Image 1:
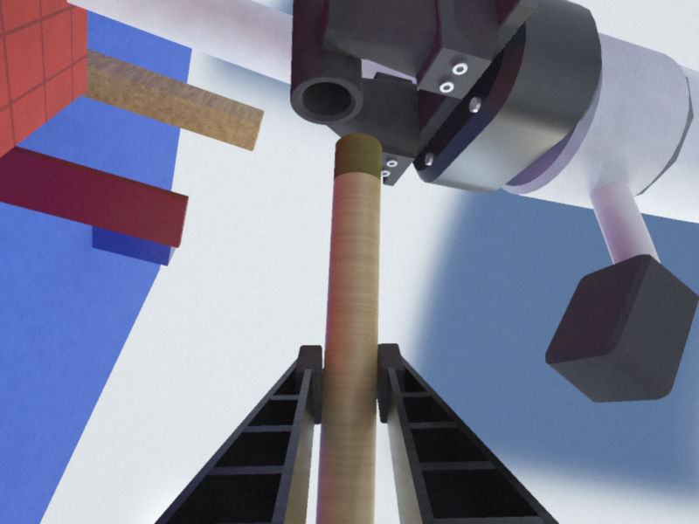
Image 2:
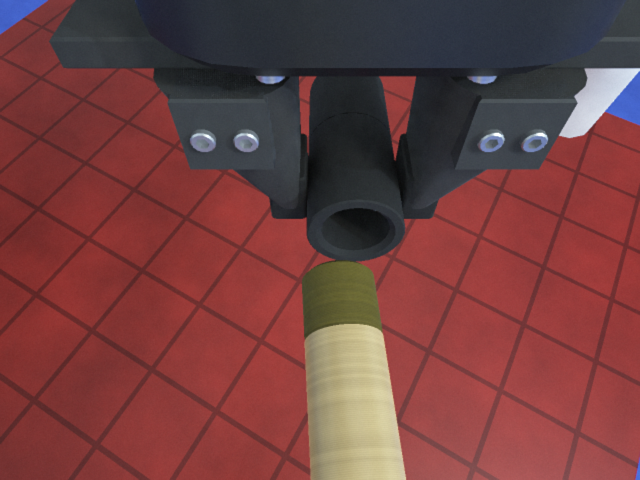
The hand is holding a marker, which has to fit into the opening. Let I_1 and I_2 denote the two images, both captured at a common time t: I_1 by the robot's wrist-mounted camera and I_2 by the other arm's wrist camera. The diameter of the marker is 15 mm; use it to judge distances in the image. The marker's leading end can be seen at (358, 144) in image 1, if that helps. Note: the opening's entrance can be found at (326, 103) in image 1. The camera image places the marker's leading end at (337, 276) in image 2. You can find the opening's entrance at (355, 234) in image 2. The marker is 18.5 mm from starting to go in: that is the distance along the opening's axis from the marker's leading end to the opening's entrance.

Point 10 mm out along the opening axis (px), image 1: (326, 127)
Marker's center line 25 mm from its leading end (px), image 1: (355, 215)
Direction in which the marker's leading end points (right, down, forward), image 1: [0.04, -0.96, 0.29]
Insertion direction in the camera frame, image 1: [-0.02, -0.94, 0.33]
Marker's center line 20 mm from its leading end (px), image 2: (347, 371)
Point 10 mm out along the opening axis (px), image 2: (357, 267)
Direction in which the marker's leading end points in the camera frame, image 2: [-0.06, -0.81, 0.58]
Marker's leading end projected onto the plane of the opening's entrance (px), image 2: (335, 210)
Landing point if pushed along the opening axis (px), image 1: (356, 97)
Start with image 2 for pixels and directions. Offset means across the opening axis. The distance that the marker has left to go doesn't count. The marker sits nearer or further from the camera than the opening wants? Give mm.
Nearer, 9.6 mm.
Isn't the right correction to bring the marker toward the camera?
No
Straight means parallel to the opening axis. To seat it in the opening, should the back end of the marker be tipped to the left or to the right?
left
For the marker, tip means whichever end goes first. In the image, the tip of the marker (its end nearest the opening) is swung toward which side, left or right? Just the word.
left
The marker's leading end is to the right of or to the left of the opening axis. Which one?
Left
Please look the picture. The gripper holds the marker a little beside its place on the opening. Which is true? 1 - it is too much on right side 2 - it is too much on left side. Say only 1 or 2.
2
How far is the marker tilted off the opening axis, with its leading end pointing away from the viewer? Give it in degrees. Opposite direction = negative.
-3
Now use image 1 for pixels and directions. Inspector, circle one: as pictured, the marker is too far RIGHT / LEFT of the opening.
Right
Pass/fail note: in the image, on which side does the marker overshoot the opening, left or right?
Right
